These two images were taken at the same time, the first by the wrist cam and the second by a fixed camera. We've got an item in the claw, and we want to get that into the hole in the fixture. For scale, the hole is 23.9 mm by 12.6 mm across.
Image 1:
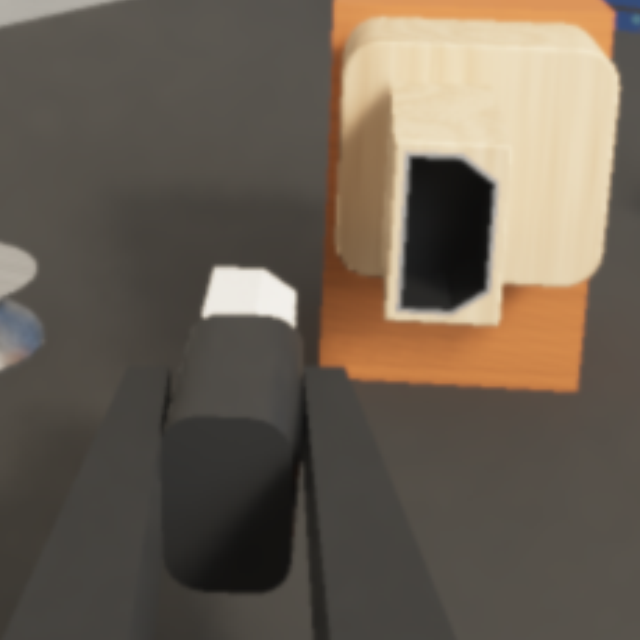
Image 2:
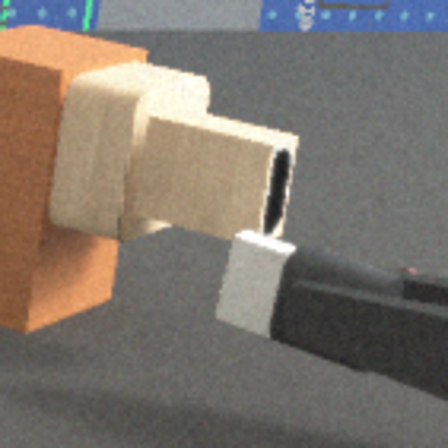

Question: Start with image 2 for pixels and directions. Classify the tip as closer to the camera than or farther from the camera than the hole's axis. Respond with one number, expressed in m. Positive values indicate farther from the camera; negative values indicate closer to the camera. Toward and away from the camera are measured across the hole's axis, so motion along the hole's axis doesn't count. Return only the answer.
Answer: -0.0222
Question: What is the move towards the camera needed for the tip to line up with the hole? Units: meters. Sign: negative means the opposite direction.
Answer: -0.0222
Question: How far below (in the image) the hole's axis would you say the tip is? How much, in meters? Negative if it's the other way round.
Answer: 0.0236
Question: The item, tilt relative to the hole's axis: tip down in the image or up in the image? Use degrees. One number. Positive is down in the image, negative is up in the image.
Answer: -4.2
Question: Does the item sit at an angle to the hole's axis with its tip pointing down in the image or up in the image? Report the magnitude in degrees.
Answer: Up, 4.2°
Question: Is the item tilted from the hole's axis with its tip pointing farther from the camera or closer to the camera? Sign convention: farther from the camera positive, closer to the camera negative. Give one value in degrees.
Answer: -0.9
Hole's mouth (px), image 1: (447, 235)
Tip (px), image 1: (255, 339)
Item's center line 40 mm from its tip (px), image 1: (227, 499)
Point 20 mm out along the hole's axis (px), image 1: (456, 288)
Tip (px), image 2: (234, 272)
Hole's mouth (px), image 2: (277, 191)
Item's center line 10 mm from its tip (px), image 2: (269, 284)
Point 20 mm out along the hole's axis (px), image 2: (347, 208)
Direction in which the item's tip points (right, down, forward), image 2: [-0.80, -0.30, 0.52]
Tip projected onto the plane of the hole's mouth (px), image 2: (223, 269)
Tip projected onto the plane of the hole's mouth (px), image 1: (257, 330)
